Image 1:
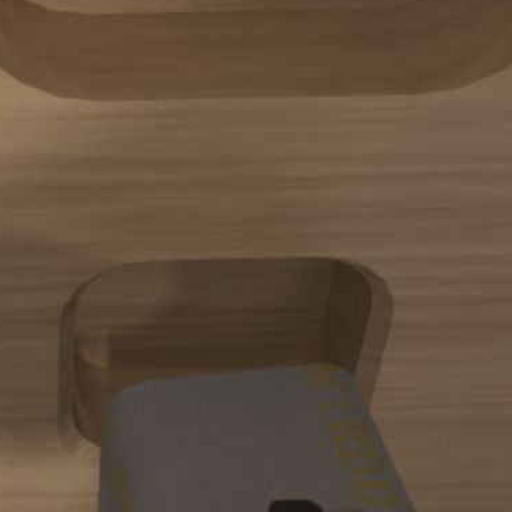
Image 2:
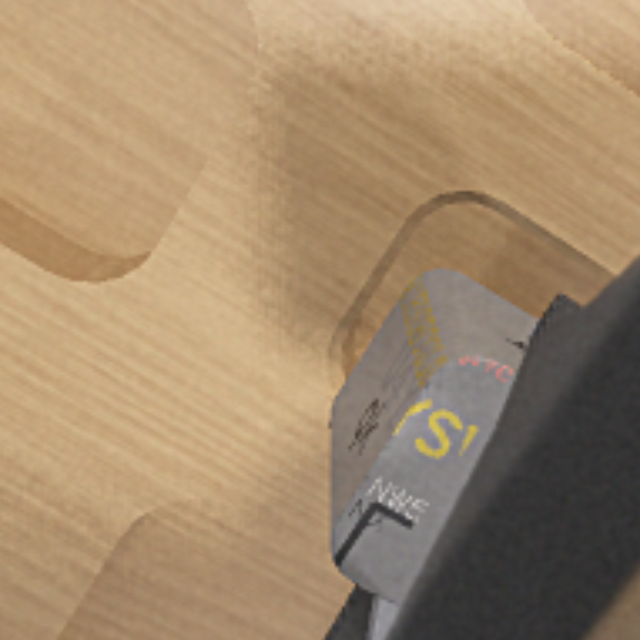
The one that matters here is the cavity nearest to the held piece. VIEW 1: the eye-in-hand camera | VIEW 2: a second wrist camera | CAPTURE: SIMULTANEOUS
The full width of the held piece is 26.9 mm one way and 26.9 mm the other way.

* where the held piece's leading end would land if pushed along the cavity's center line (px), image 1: [212, 403]
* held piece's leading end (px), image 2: [460, 395]
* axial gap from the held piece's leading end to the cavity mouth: 7.4 mm
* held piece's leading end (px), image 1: [223, 458]
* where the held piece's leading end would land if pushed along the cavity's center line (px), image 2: [460, 376]
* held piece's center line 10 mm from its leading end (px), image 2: [469, 423]
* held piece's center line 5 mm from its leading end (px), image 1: [235, 497]
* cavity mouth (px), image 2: [483, 347]
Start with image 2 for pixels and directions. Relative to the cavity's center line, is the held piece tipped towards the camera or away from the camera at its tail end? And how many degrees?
0°
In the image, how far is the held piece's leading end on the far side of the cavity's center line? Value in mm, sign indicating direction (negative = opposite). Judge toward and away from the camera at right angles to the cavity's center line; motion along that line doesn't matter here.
4.0
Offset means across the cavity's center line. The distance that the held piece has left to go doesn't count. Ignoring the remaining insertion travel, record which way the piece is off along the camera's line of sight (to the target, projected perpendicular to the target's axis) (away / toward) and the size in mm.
Away, 4.0 mm
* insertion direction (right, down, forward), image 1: [-0.03, -0.61, 0.79]
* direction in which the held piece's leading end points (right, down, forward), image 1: [-0.12, -0.56, 0.82]
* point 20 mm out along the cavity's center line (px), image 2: [485, 398]
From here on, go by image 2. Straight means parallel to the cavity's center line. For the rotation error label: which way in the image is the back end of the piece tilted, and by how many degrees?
Right, 6°
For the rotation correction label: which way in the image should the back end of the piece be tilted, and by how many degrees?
Left, 6°
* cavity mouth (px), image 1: [219, 374]
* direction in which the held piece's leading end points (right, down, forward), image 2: [-0.11, -0.30, 0.95]
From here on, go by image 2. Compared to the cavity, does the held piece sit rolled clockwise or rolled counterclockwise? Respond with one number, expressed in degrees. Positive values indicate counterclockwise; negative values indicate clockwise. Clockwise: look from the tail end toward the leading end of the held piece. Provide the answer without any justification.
0
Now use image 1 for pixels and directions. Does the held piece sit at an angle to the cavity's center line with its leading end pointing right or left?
left
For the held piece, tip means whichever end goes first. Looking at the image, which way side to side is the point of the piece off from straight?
Left
